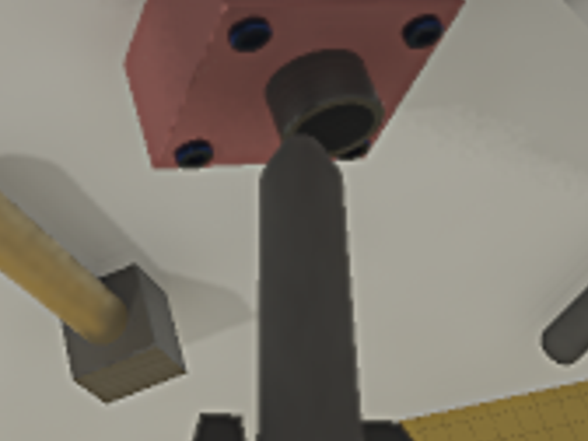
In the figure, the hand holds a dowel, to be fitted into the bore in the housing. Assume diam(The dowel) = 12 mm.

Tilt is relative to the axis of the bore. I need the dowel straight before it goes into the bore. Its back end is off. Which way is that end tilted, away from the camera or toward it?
Toward the camera.
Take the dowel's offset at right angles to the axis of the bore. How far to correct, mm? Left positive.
-5.8 mm
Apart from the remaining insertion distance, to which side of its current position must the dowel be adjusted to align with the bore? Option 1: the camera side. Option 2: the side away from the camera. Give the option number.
2
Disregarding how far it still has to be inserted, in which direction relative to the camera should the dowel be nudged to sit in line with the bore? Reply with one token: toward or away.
away
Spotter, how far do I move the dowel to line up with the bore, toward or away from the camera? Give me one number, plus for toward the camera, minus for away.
-3.9 mm
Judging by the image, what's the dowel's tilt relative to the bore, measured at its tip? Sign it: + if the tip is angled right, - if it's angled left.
11.5°
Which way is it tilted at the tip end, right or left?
right
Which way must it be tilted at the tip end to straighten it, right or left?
left
